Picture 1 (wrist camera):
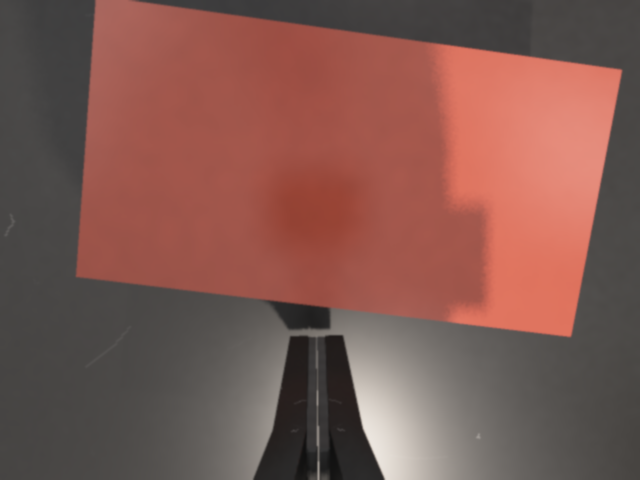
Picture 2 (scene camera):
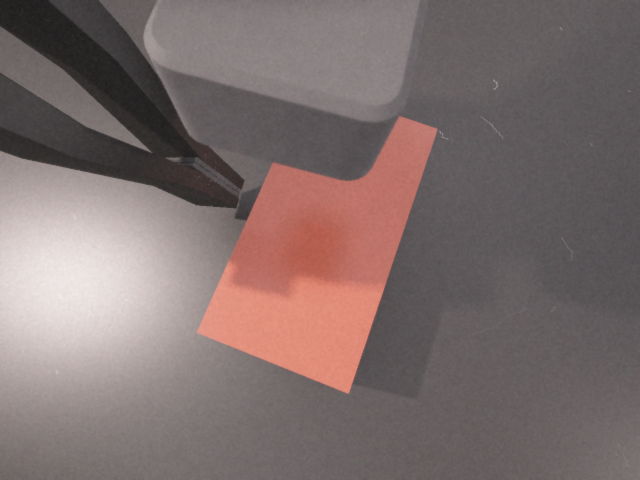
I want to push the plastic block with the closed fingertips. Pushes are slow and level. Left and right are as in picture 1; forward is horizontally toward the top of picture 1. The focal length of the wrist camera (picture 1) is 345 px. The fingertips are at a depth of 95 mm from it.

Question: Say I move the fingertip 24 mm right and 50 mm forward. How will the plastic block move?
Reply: It slides, and turns counterclockwise by about 30° (seen from above).
